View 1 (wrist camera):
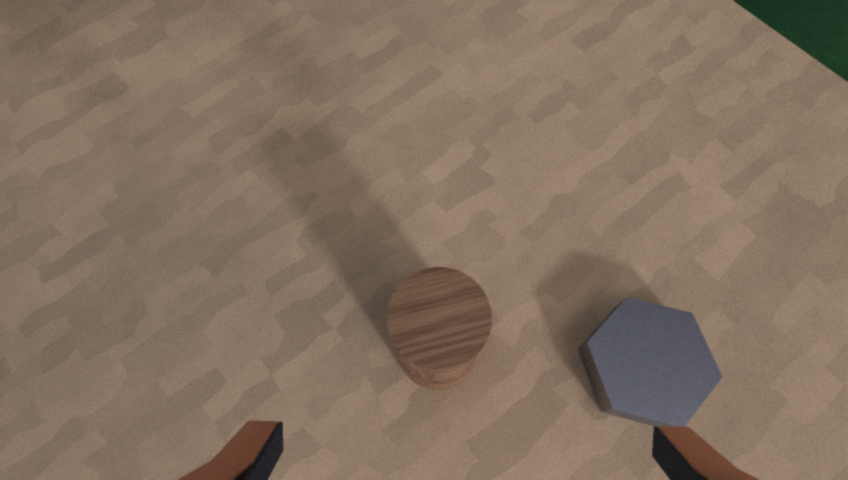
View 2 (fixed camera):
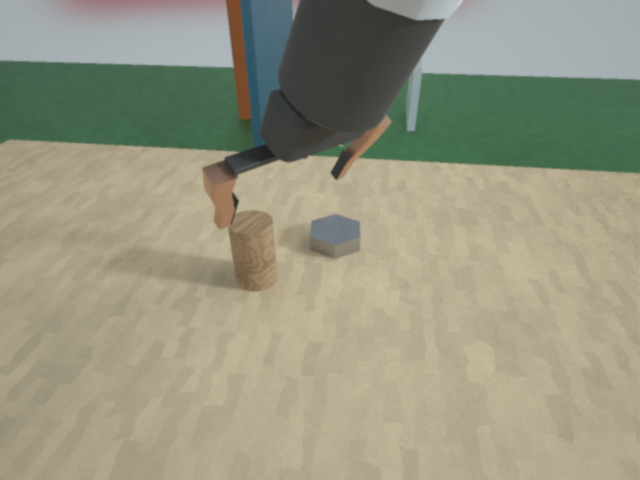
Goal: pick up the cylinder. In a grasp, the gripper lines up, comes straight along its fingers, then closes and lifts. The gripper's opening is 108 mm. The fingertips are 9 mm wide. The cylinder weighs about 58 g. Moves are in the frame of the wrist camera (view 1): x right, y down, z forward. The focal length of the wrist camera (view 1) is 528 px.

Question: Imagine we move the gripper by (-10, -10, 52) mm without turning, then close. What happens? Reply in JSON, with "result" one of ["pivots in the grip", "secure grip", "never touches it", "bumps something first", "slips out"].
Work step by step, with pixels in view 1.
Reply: Open fingertips: (292, 361) and (567, 364)
Their height above the table: 68 mm
Way in: clear.
The fingers overlap it by 2 mm from their tips.
They meet a corner or a slope.
That's too steep for friction to hold.
Answer: {"result": "slips out"}
